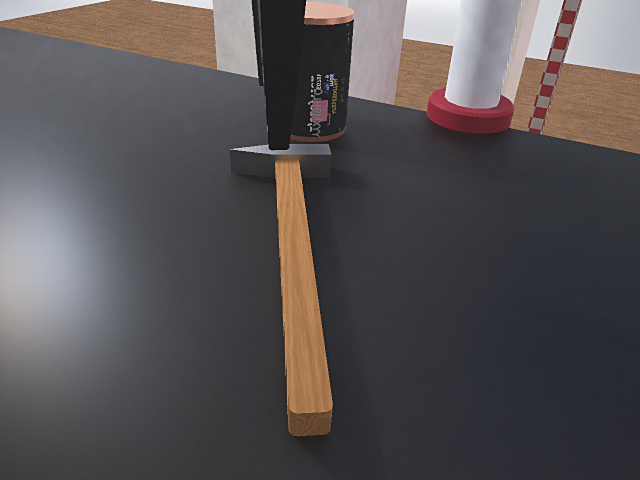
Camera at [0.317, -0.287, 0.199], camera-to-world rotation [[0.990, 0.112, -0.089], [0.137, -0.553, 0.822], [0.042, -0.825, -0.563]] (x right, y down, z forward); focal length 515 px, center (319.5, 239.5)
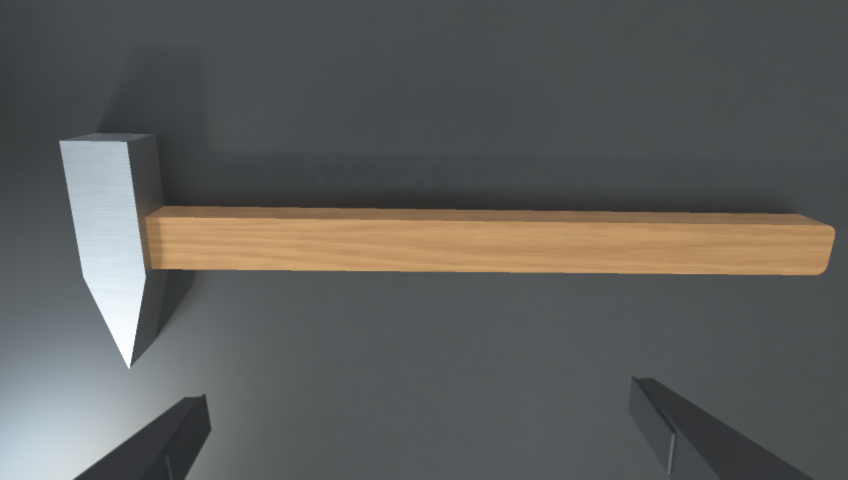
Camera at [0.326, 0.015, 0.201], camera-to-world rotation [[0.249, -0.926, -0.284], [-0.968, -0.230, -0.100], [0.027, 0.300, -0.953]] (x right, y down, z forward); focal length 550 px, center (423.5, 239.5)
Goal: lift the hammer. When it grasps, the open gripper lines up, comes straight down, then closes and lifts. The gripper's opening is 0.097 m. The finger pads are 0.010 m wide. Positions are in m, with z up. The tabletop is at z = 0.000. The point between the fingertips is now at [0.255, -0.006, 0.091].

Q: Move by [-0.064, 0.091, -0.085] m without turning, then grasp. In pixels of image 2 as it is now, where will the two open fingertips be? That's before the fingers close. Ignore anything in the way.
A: [28, 373] and [275, 363]

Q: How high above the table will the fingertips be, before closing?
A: 0.006 m

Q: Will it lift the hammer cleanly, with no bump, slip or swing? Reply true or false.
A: false
